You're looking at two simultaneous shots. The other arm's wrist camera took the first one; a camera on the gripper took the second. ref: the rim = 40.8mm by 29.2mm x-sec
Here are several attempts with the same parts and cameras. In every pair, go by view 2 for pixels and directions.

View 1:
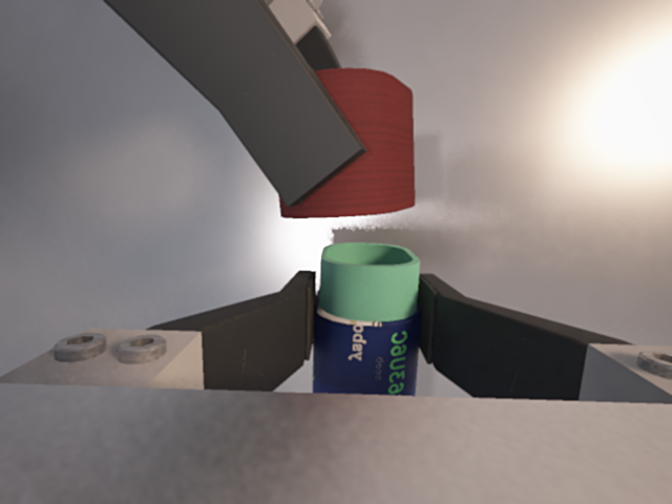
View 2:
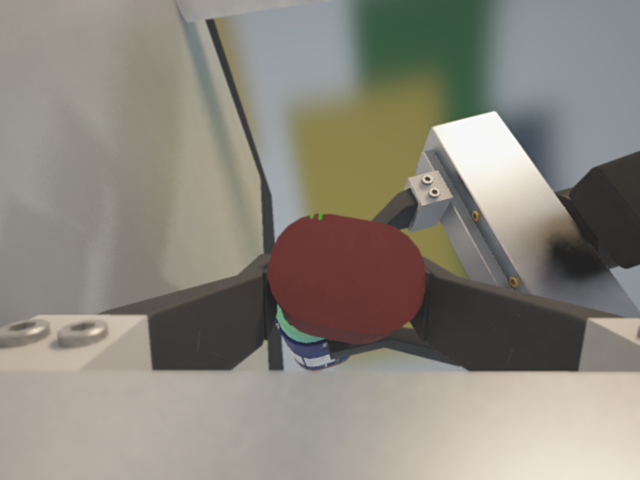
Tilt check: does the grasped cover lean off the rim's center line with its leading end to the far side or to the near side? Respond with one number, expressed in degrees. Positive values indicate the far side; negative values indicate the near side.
5

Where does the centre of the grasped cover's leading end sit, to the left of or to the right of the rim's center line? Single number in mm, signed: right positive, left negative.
7

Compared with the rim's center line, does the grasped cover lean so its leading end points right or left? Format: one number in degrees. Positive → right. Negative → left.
-2

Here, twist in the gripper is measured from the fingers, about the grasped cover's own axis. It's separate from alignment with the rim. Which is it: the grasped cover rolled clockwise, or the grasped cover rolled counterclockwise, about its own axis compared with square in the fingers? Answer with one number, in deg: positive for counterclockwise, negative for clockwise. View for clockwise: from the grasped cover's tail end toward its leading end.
-10
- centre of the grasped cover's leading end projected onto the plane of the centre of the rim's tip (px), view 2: x=338, y=304

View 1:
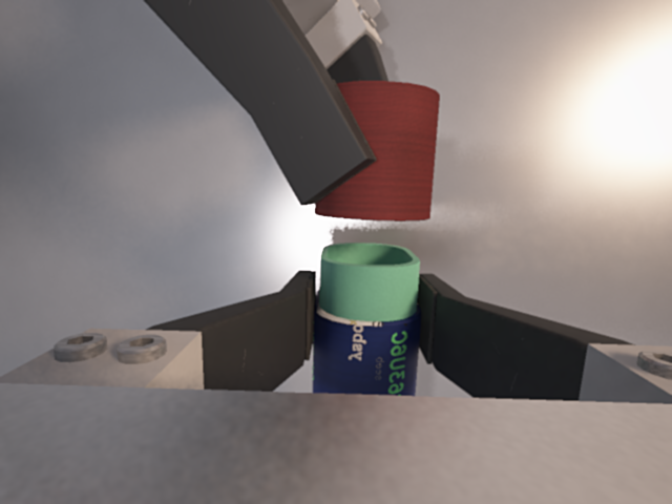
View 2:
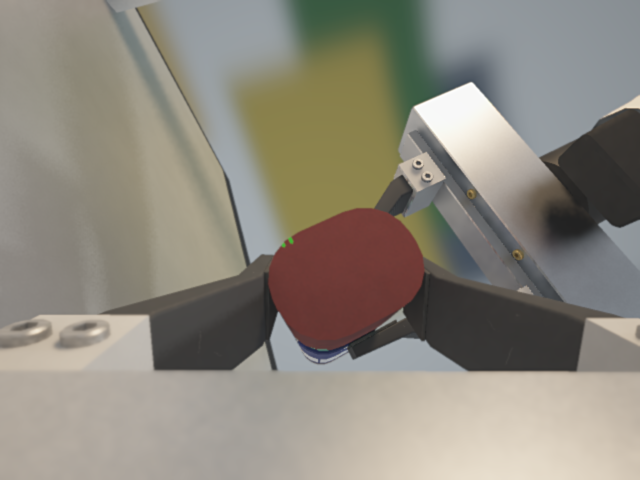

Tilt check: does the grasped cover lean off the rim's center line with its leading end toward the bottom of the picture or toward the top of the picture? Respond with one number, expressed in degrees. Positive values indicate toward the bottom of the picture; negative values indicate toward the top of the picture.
0

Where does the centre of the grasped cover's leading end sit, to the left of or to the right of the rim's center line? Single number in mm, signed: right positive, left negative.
0

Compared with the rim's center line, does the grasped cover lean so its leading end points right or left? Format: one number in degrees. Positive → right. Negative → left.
0

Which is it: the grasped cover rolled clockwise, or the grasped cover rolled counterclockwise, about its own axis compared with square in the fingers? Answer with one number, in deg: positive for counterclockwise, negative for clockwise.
27
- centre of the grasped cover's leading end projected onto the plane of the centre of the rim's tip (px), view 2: x=338, y=302

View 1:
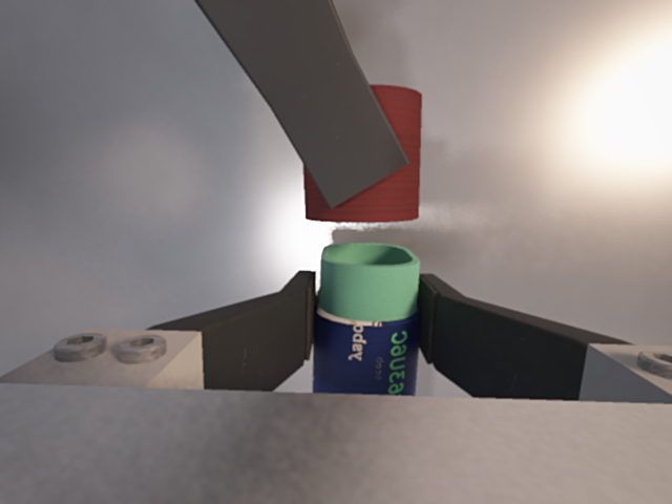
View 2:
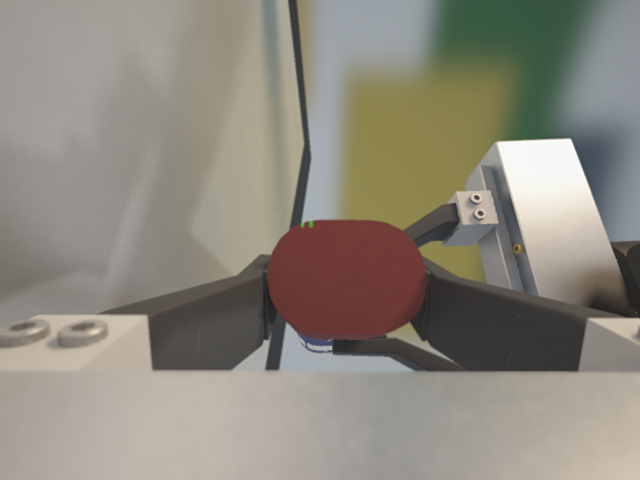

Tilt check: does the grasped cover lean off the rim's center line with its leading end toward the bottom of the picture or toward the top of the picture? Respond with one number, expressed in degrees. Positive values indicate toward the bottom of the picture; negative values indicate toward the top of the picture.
-3

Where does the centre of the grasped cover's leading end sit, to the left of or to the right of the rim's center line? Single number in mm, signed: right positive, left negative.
0

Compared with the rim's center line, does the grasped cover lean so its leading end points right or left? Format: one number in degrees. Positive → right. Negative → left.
0

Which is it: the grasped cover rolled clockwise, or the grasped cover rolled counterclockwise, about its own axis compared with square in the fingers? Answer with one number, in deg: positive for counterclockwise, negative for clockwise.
0
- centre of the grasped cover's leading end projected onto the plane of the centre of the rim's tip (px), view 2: x=337, y=300
